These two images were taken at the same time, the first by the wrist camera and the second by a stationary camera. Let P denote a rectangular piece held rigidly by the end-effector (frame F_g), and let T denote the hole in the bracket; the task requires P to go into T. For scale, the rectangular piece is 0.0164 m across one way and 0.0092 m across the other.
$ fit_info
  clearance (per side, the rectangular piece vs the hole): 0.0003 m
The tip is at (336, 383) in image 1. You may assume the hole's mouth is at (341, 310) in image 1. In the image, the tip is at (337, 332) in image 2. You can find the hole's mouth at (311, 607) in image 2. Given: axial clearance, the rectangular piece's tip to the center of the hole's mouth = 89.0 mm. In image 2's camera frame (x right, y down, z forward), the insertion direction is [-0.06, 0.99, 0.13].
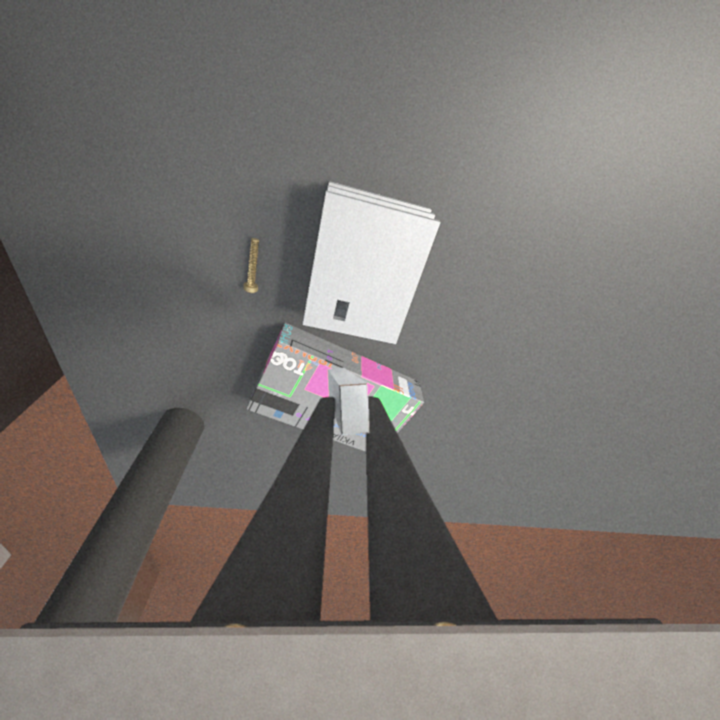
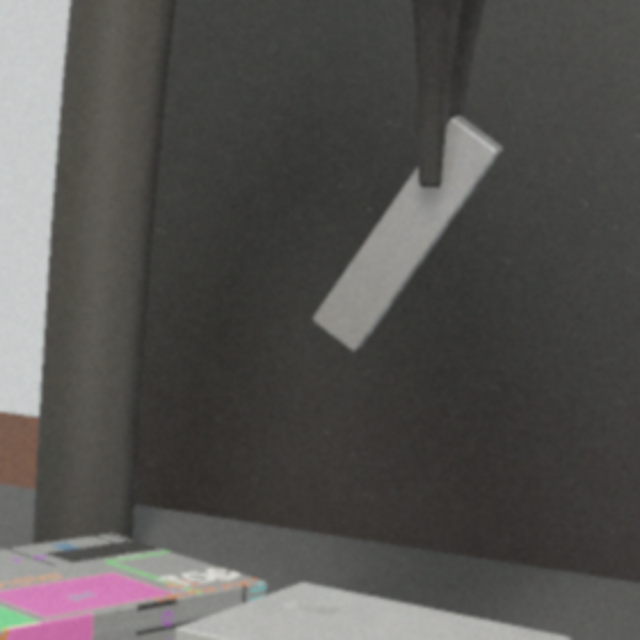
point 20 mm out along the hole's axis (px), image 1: (340, 324)
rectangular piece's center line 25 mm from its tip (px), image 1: (340, 389)
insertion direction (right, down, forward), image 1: [-0.01, -0.58, 0.81]
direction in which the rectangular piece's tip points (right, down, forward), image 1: [-0.14, -0.04, 0.99]
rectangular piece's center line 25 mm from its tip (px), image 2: (381, 270)
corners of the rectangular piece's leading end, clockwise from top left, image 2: (313, 320), (322, 314), (360, 344), (352, 350)
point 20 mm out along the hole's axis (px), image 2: (315, 546)
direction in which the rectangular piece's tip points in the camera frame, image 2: [-0.53, 0.75, 0.39]
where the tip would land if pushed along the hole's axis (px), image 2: (319, 609)
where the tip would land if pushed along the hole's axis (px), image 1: (342, 307)
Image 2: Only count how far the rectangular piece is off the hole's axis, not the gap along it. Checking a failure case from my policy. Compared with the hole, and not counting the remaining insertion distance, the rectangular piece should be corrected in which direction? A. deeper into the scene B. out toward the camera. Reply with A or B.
A
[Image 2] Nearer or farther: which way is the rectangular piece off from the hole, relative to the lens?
Nearer
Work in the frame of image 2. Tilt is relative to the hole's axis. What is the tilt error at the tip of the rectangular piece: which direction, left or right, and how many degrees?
Left, 29°
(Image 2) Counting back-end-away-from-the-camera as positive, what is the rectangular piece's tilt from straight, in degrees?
-18 degrees
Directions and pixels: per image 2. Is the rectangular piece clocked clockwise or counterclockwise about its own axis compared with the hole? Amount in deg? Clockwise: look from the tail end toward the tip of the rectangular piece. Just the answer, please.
14 degrees counterclockwise
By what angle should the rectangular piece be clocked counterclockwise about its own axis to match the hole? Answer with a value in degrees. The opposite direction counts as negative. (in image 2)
-14
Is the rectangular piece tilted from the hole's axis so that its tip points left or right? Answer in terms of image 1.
left
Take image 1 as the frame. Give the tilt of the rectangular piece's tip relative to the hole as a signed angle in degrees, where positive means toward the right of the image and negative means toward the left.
-5°
